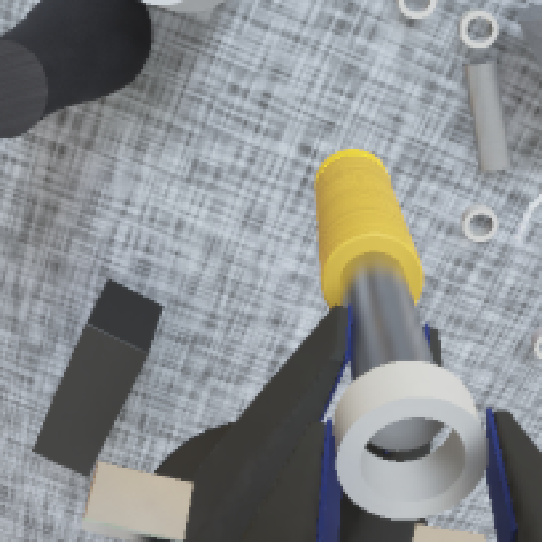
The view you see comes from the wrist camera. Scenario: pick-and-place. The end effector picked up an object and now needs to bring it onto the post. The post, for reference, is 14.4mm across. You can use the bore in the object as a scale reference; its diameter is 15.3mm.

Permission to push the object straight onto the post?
Yes. It's lined up and straight, so push it straight on.

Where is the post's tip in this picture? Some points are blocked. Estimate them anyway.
(402, 413)

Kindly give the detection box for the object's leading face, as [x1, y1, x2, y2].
[333, 360, 474, 478]

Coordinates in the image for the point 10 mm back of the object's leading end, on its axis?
(413, 460)

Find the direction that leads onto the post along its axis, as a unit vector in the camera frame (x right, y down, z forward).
[-0.16, -0.39, 0.91]

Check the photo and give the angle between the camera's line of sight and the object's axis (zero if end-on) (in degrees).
34 deg

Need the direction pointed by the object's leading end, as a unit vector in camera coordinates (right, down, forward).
[-0.16, -0.39, 0.91]

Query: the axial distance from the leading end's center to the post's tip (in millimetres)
2 mm

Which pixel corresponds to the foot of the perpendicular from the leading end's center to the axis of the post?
(404, 422)

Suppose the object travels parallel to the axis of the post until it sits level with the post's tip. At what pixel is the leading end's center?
(402, 413)

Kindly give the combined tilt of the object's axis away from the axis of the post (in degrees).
0 deg
